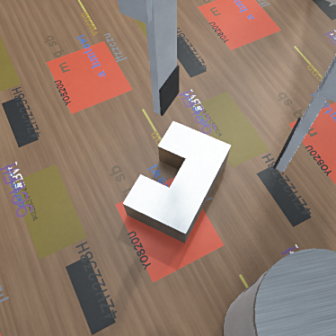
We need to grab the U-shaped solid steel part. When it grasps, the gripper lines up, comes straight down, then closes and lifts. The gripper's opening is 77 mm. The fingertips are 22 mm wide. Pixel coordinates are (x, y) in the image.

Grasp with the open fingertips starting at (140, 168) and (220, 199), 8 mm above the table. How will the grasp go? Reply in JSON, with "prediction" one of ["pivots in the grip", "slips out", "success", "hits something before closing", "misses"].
{"prediction": "success"}
